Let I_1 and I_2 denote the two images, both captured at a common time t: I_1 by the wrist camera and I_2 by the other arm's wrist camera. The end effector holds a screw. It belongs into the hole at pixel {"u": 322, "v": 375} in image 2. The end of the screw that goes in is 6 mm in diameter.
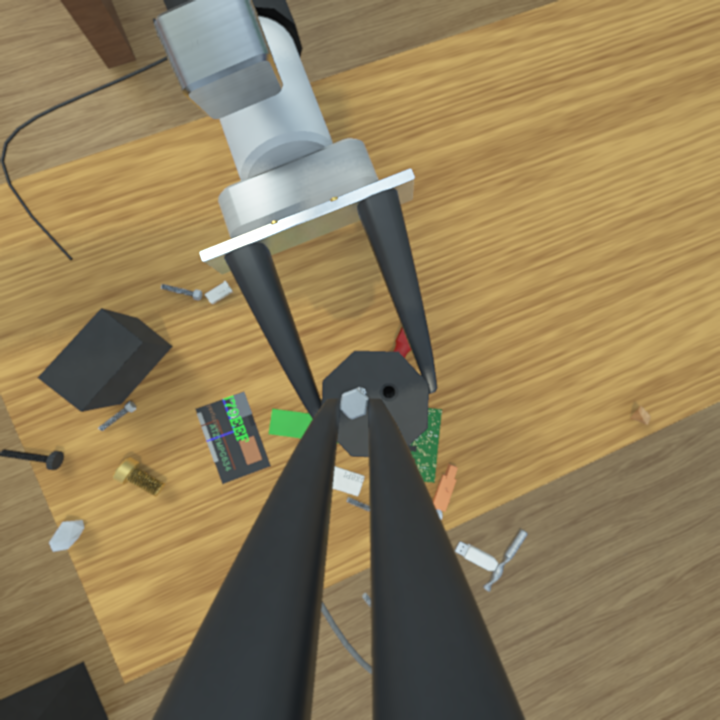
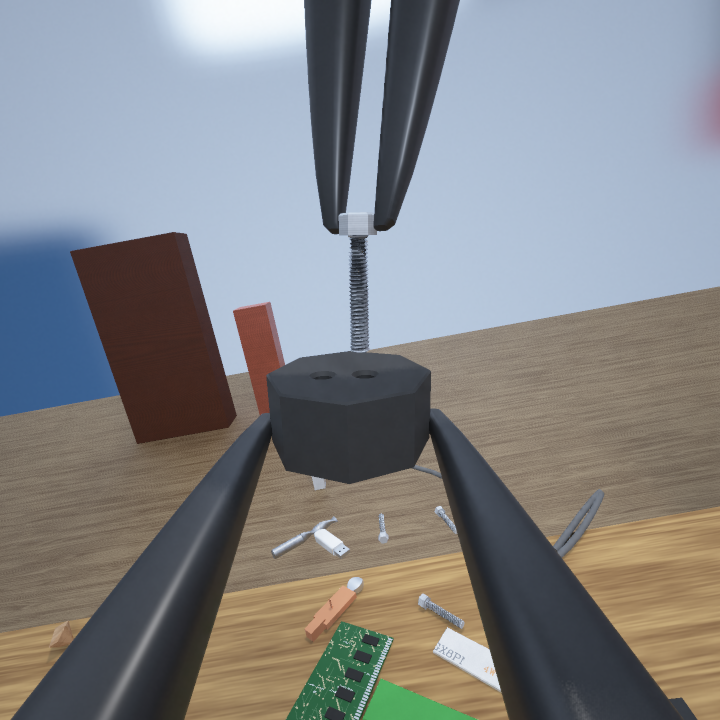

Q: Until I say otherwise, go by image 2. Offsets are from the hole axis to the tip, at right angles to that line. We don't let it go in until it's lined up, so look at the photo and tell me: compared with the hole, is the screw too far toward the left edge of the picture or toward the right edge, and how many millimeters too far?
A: Toward the right edge, 12.1 mm

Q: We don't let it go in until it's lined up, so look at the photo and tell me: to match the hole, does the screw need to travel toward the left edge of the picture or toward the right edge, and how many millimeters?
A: Toward the left edge, 12.1 mm

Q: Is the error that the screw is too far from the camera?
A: No

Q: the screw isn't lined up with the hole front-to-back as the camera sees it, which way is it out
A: forward, toward the camera

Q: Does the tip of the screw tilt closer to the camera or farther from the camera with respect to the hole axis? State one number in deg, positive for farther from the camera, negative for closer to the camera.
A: 1
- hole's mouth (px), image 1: (388, 392)
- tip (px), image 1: (360, 393)
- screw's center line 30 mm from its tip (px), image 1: (355, 401)
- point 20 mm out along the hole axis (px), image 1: (390, 397)
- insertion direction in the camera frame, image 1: [0.04, -0.01, 1.00]
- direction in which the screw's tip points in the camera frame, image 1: [0.05, -0.01, 1.00]
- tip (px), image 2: (359, 350)
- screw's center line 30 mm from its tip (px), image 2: (358, 249)
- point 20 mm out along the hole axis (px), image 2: (319, 314)
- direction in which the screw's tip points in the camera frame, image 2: [0.01, 0.96, 0.28]
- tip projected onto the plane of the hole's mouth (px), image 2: (360, 379)
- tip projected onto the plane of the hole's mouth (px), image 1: (361, 391)
